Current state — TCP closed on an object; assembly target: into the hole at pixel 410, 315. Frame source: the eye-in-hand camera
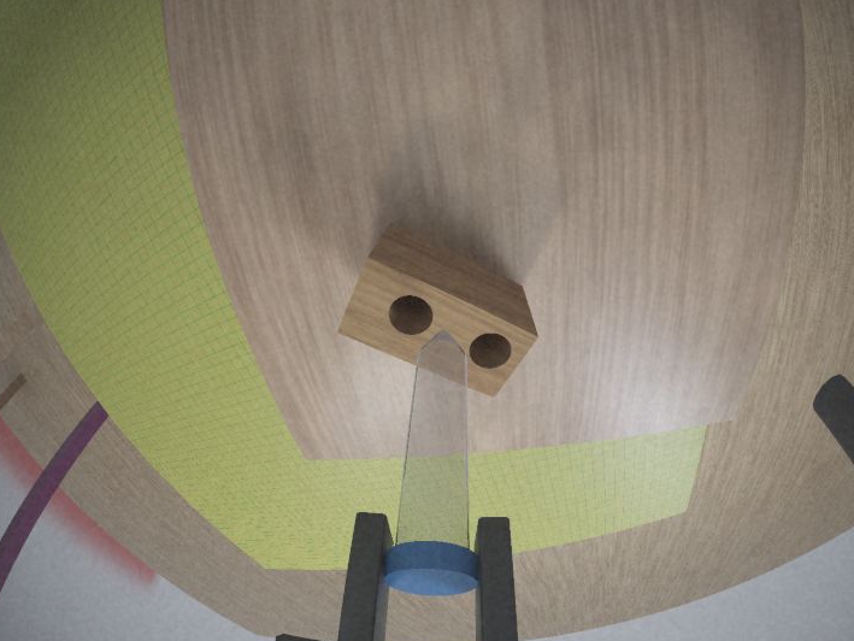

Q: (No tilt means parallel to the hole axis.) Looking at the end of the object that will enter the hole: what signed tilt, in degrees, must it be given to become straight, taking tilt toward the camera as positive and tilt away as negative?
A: -4.6°

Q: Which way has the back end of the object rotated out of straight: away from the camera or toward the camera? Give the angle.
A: Away from the camera, 4.6°

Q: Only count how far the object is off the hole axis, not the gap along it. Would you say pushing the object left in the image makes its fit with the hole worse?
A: No
